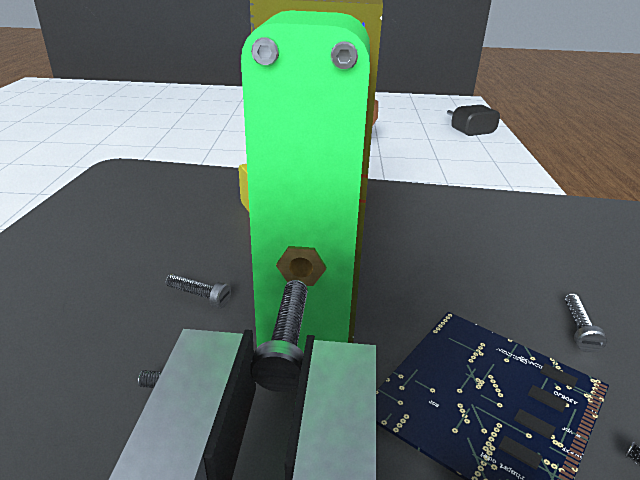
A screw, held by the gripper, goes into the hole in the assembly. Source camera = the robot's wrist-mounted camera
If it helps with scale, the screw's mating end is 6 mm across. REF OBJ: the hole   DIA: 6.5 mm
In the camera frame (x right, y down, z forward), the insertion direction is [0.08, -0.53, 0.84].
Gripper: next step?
It's lined up and straight, so push it straight in.
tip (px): (296, 288)
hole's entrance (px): (300, 267)
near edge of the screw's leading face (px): (298, 279)
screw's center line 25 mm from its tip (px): (280, 360)
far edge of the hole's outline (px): (298, 277)
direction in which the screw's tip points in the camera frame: [0.09, -0.53, 0.84]
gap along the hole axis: 10 mm
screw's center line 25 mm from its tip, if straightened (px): (280, 360)
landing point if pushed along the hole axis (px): (301, 267)
